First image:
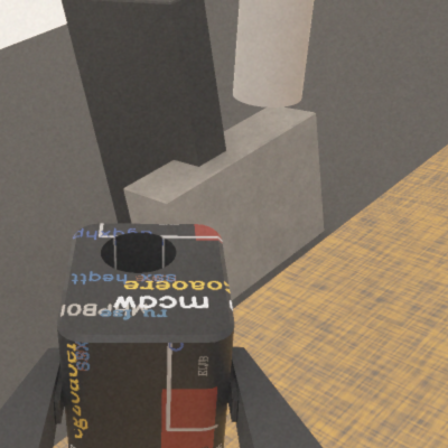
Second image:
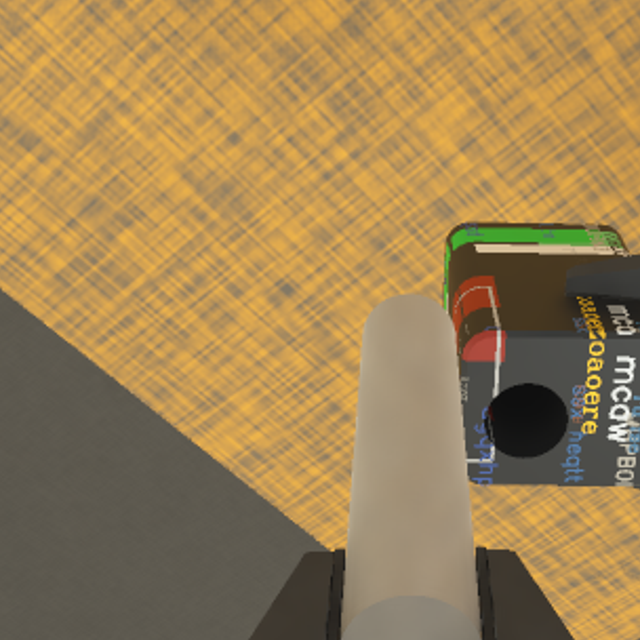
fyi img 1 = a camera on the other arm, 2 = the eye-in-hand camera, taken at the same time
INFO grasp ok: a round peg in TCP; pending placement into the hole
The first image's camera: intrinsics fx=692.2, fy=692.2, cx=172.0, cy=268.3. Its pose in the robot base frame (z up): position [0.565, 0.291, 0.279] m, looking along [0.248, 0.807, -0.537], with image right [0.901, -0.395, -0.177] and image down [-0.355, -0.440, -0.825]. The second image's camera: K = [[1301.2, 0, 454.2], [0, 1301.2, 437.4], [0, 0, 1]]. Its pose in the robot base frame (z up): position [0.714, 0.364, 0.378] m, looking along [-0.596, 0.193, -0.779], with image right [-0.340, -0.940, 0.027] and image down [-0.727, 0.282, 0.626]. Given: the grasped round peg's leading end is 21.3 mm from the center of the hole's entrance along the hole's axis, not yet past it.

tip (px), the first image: (267, 95)
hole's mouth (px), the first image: (138, 251)
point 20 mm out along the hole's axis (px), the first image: (137, 145)
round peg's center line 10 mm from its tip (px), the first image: (272, 39)
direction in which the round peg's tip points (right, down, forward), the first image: [-0.02, 0.84, 0.54]
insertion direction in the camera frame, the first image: [-0.02, 0.83, 0.56]
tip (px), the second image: (409, 337)
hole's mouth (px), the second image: (526, 421)
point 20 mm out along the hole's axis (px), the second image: (540, 484)
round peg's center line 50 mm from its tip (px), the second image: (410, 534)
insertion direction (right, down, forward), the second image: [-0.06, -0.46, 0.89]
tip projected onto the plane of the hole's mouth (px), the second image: (405, 280)
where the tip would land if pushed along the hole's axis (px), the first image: (256, 199)
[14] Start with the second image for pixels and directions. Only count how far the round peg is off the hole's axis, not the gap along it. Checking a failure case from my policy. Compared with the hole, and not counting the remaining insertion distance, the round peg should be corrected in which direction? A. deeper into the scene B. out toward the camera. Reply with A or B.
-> A
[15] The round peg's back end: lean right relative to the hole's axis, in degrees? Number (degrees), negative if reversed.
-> -1
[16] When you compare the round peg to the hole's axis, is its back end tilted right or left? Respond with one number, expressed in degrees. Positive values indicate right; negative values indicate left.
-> -1
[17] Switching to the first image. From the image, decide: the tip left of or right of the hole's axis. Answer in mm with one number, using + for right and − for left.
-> 21.4
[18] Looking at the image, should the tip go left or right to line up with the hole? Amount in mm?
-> left, 21.4 mm
